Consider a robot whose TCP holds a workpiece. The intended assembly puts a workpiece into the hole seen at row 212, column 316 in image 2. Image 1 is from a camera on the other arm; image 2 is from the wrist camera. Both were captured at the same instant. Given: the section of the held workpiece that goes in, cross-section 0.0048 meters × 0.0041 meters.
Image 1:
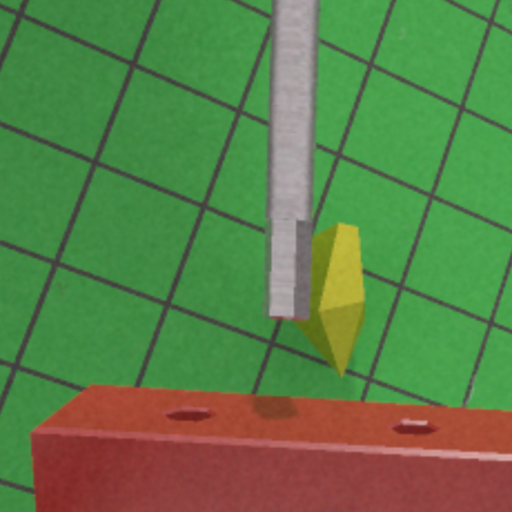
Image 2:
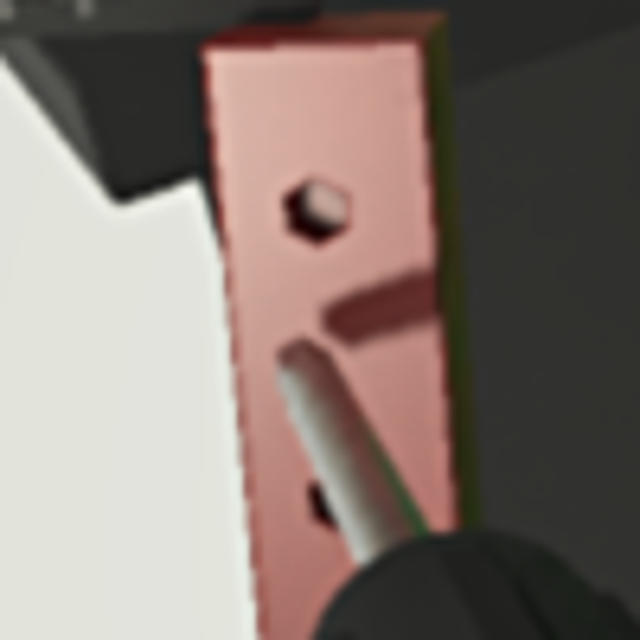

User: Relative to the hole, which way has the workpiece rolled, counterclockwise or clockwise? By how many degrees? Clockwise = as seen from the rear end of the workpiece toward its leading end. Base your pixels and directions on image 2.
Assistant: 4° clockwise
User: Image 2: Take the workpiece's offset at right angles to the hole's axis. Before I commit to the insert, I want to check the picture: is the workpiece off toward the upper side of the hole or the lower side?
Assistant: It's off toward the lower side in the picture.
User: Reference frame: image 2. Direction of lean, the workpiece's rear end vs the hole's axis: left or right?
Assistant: right
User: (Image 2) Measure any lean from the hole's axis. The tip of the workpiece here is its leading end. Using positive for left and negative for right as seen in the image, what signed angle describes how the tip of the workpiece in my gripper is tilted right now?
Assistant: 12°
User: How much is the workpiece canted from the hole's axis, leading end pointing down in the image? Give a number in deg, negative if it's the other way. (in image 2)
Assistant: 1
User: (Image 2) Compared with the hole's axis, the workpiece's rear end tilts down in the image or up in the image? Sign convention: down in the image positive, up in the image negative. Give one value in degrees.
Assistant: -1
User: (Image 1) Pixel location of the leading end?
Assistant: [285, 319]
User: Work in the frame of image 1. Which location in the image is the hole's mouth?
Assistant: [189, 413]
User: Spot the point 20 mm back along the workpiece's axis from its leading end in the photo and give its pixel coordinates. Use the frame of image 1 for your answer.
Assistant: [292, 120]
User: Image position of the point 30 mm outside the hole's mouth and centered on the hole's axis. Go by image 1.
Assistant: [183, 117]
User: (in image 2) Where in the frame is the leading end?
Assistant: [301, 365]
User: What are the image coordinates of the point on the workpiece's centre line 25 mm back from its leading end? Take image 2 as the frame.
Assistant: [335, 430]
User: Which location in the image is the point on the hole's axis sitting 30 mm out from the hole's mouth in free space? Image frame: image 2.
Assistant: [262, 279]
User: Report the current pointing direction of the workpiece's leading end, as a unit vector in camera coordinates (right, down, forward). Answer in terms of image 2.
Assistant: [-0.32, -0.24, 0.92]
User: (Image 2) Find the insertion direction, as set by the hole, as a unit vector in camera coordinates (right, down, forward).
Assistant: [-0.10, -0.27, 0.96]
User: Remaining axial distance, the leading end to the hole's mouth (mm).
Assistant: 11 mm
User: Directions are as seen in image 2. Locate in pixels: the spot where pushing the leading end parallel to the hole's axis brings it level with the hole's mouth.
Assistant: [319, 337]
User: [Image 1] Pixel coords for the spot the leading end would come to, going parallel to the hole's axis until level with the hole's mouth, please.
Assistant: [284, 421]
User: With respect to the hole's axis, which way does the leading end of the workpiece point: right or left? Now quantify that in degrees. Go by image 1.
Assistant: 2° left
